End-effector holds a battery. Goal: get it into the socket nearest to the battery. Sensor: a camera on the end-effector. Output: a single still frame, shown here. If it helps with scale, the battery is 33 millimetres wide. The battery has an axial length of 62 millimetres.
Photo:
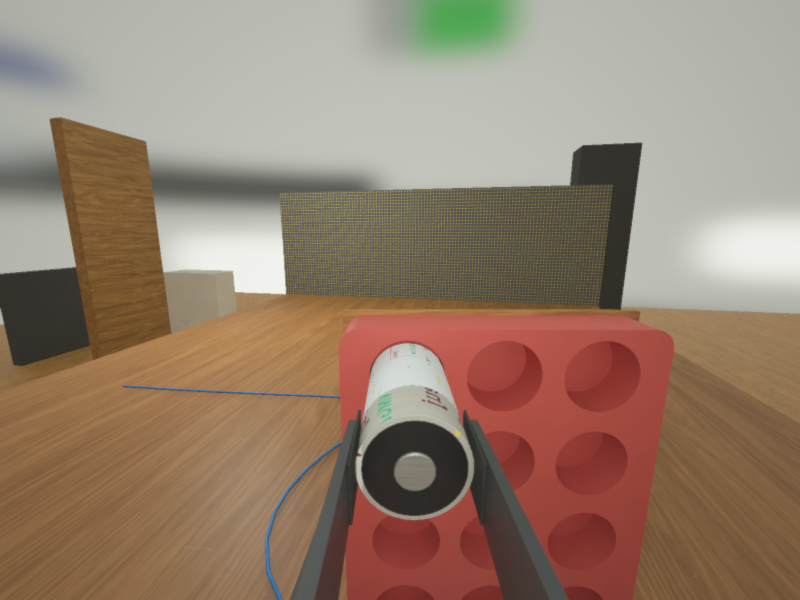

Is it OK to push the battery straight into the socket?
Yes. It's lined up and straight, so guide it straight in.
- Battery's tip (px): (407, 378)
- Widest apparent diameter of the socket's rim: 75 px
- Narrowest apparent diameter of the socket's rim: 70 px
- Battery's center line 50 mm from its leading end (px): (412, 445)
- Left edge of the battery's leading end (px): (370, 380)
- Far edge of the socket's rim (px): (409, 411)
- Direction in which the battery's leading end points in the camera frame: [0.00, -0.20, 0.98]
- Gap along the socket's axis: 0.19 cm
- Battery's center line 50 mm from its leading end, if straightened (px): (411, 445)
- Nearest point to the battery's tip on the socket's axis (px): (407, 378)
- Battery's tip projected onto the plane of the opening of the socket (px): (407, 376)
